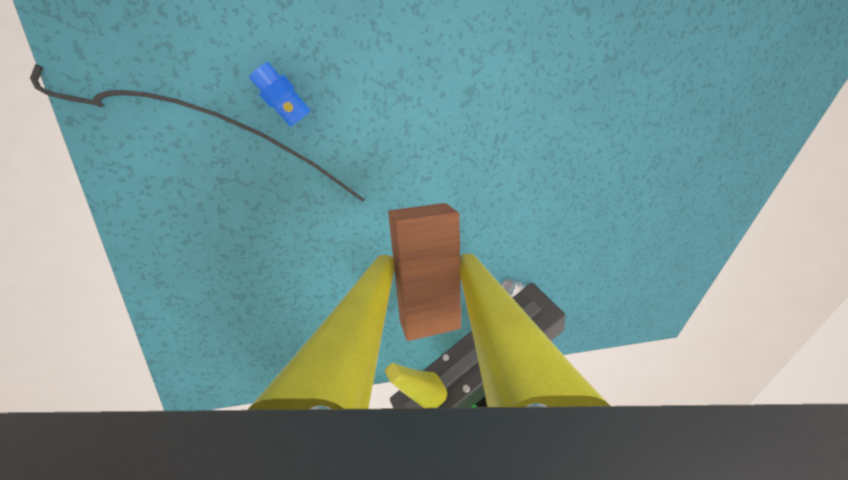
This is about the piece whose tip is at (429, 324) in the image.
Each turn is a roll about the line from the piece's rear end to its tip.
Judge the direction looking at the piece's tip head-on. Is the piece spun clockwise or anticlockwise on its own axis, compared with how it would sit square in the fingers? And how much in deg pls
16° clockwise
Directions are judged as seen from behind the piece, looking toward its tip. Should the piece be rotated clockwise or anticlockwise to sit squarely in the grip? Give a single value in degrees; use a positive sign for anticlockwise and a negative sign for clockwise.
-16
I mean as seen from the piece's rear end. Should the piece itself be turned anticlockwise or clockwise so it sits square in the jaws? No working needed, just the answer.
Clockwise
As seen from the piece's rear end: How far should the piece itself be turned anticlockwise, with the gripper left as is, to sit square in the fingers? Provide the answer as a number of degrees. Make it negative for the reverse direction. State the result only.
-16
